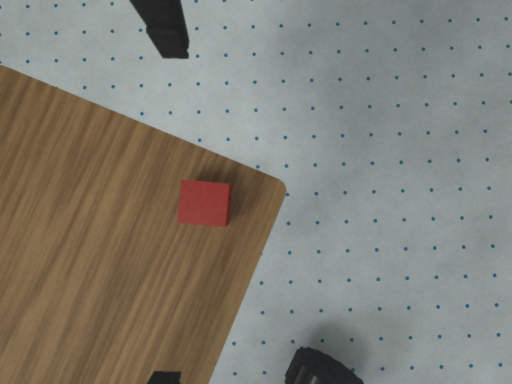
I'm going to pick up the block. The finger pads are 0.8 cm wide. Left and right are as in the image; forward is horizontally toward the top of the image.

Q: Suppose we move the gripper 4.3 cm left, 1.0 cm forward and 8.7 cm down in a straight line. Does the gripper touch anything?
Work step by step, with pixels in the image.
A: Path of the gripper's tip: (171, 211) to (138, 192)
Height above the table: 11.6 cm to 2.9 cm
Nothing is in the way.
Answer: No
